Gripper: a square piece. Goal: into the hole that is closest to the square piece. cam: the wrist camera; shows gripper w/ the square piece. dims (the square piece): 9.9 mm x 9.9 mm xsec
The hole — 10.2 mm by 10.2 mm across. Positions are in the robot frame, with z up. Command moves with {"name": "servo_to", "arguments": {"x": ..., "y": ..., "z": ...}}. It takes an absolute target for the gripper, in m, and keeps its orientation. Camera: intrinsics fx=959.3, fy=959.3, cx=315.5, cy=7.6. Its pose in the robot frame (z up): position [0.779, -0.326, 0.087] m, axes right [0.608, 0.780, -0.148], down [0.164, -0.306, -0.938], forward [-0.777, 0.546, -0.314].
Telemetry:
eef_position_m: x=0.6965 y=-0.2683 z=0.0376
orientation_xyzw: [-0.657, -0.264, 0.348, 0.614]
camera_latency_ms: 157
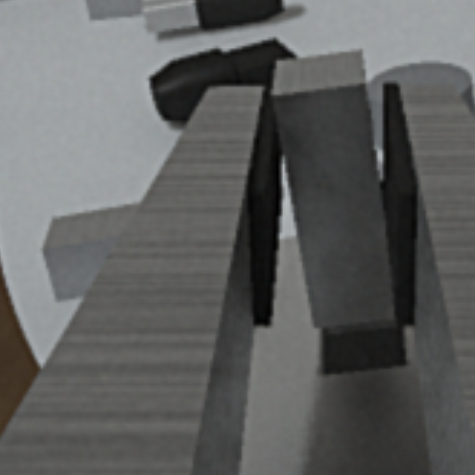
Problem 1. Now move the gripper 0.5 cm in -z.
{"name": "servo_to", "arguments": {"x": 0.6965, "y": -0.2683, "z": 0.0326}}
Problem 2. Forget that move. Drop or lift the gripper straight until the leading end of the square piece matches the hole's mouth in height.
{"name": "servo_to", "arguments": {"x": 0.6965, "y": -0.2683, "z": 0.0314}}
